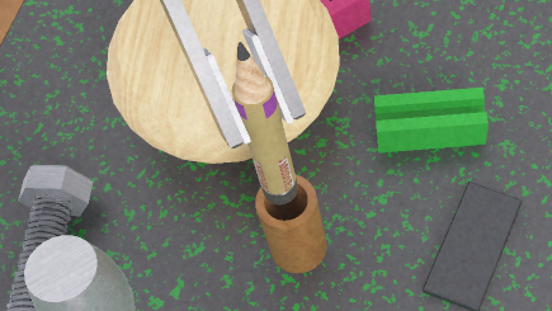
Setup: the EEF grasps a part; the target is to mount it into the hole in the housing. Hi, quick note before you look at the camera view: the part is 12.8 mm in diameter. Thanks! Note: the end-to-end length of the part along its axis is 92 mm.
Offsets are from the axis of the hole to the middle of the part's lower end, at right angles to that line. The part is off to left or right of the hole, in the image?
Left
